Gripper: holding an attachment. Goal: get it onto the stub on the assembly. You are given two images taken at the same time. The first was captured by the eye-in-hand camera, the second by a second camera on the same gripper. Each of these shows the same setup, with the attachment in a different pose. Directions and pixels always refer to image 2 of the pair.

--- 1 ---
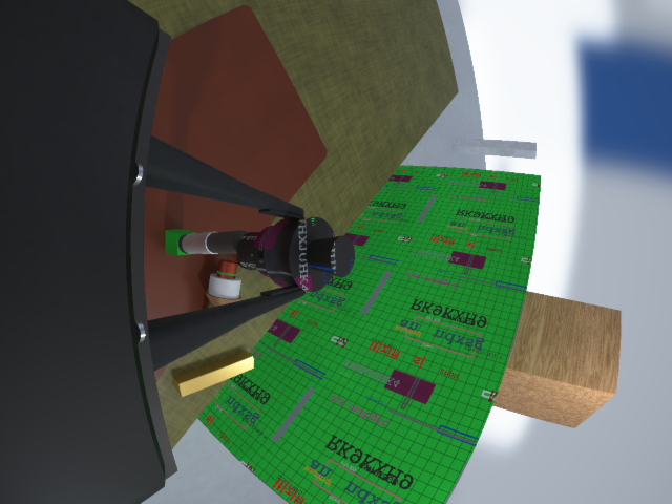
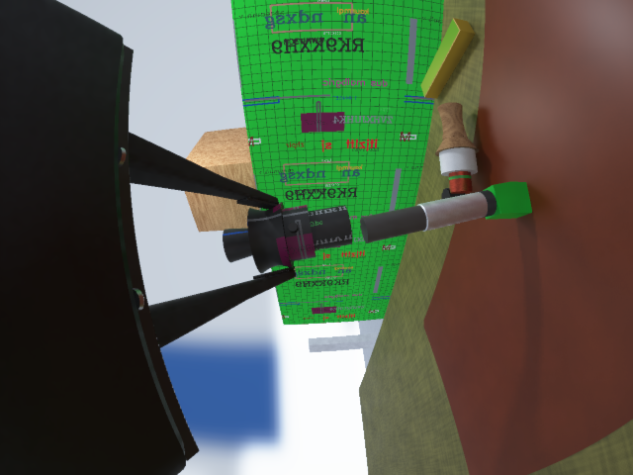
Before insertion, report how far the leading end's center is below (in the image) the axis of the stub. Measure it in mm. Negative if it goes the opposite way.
-5.1

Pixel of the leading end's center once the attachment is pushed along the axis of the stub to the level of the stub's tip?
[361, 221]

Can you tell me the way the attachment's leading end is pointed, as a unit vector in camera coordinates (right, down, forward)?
[0.98, -0.17, 0.00]

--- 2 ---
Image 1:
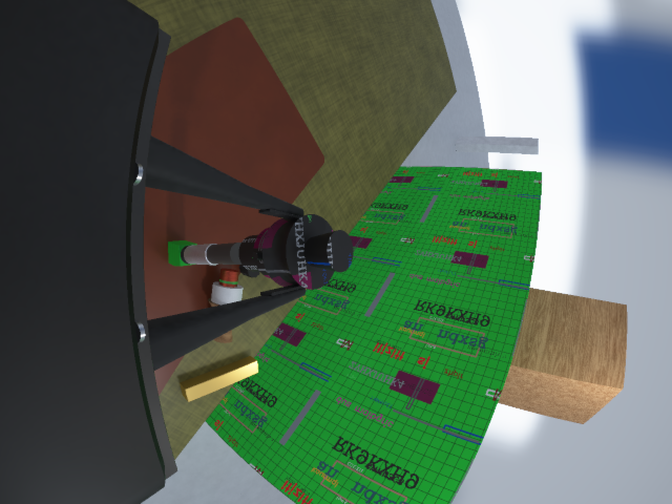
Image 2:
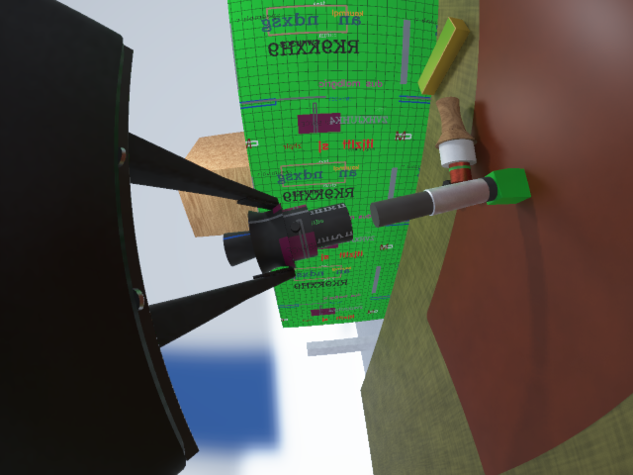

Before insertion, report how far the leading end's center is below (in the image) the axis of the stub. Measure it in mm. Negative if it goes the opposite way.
0.0

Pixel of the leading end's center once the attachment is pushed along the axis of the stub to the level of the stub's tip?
[374, 215]

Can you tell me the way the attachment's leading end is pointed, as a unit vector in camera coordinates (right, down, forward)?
[0.97, -0.23, 0.06]
